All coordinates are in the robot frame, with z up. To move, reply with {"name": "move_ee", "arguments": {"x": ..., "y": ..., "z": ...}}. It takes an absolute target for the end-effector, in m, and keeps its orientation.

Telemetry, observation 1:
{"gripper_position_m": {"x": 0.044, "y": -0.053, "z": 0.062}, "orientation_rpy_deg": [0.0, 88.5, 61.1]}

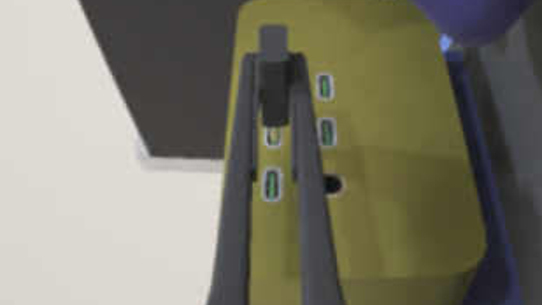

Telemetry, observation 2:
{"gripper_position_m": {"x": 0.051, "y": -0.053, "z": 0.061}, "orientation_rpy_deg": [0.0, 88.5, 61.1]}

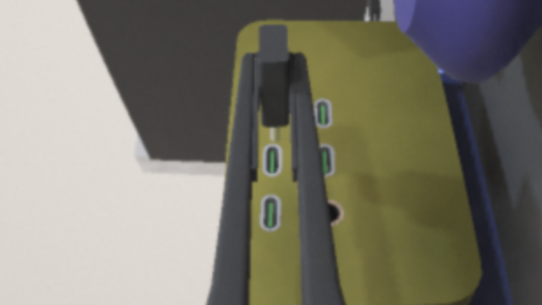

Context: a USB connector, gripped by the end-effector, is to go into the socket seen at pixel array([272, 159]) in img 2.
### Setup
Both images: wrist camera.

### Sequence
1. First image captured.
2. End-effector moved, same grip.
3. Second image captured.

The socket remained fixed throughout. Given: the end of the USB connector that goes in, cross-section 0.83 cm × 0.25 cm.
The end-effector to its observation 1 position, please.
{"name": "move_ee", "arguments": {"x": 0.044, "y": -0.053, "z": 0.062}}
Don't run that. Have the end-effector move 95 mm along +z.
{"name": "move_ee", "arguments": {"x": 0.051, "y": -0.053, "z": 0.156}}
